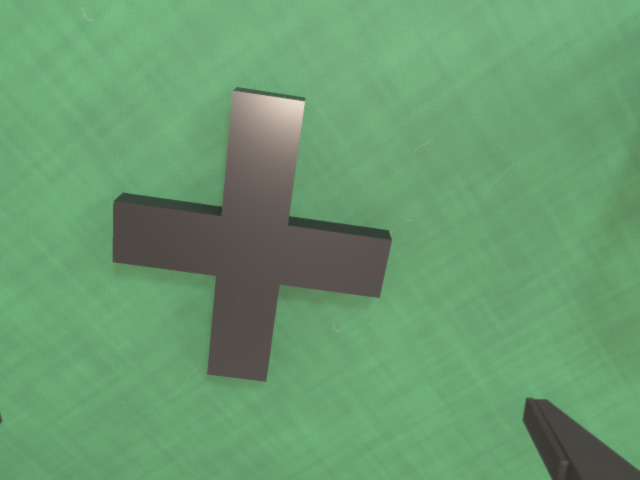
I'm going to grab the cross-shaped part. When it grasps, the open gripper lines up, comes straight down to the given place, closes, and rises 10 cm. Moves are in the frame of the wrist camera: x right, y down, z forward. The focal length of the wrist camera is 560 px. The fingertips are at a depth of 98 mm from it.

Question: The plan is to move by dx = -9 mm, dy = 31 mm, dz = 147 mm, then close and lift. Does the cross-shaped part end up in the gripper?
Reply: No.

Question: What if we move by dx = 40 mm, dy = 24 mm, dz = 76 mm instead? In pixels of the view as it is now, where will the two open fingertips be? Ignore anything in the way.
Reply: (268, 414) and (562, 413)
